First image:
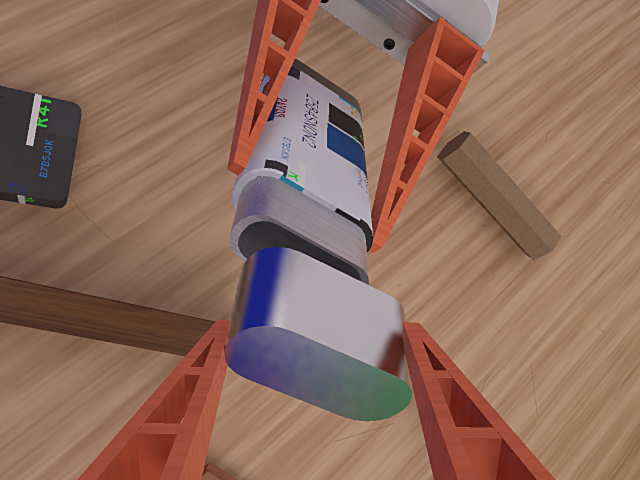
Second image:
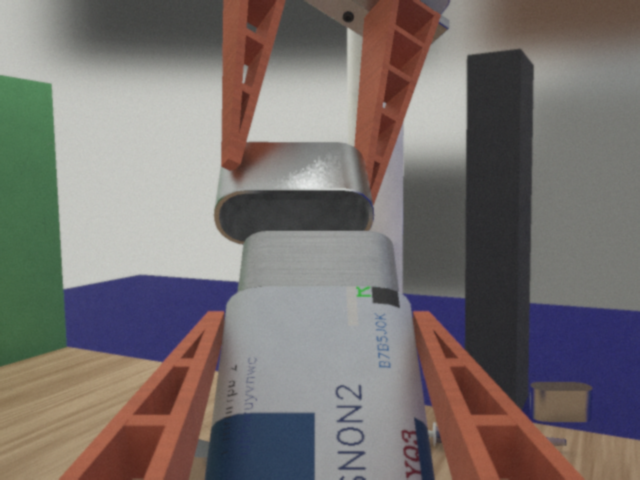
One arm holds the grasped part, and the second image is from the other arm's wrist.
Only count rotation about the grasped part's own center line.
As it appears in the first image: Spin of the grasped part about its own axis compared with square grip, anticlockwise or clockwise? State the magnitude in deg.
31° clockwise
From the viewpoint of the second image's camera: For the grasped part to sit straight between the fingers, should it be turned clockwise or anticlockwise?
Clockwise
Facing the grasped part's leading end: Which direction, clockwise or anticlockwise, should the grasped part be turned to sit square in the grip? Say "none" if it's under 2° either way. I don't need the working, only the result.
Clockwise
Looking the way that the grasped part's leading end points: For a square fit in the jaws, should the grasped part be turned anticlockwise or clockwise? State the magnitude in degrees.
31° anticlockwise
